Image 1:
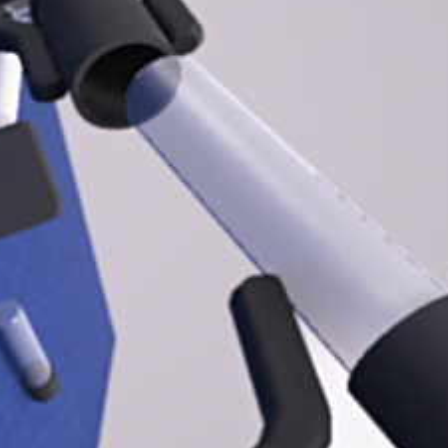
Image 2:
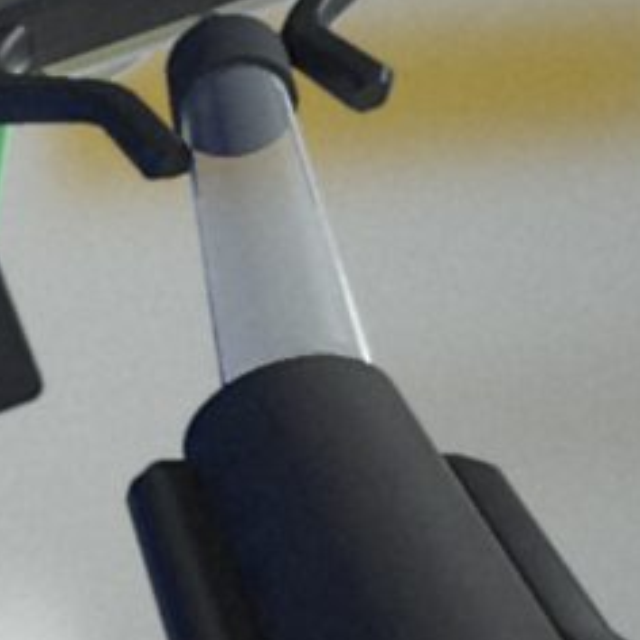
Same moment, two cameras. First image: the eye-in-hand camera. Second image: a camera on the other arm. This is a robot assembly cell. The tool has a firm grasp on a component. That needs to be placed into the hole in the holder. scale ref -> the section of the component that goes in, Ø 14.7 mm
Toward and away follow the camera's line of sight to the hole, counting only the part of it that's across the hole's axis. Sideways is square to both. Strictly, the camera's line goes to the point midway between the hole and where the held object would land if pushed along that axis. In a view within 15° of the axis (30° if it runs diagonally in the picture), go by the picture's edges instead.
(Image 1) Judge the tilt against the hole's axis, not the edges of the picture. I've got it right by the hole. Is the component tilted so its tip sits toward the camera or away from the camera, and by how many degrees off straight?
Tip toward the camera, 6°

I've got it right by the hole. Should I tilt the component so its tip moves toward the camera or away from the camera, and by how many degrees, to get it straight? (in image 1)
Tip away from the camera, 6°

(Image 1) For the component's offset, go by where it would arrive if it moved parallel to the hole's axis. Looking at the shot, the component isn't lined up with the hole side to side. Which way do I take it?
Left

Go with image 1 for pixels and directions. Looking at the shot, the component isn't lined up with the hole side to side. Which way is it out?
Right

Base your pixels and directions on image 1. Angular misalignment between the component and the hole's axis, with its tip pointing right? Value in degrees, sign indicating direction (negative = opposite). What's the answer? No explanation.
-10

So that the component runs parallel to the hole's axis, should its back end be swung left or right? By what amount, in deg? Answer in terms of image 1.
left, 10°

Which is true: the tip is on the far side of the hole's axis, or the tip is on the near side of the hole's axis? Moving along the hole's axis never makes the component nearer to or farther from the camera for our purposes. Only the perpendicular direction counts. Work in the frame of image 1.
near side

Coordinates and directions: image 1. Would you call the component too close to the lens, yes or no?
Yes

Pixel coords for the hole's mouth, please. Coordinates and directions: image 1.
(127, 85)

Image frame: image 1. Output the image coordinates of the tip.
(160, 90)

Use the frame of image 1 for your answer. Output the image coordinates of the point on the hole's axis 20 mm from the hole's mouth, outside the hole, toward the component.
(164, 155)

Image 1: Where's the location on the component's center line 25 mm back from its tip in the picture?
(250, 182)

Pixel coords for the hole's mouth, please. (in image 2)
(289, 430)

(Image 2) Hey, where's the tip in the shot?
(297, 392)

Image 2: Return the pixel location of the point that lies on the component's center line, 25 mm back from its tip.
(262, 239)

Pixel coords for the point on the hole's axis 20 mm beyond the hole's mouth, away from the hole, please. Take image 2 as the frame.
(222, 296)

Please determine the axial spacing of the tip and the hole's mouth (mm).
7.2 mm

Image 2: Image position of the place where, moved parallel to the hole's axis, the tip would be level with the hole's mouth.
(325, 446)

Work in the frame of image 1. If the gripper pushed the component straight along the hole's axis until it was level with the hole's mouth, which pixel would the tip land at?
(146, 67)
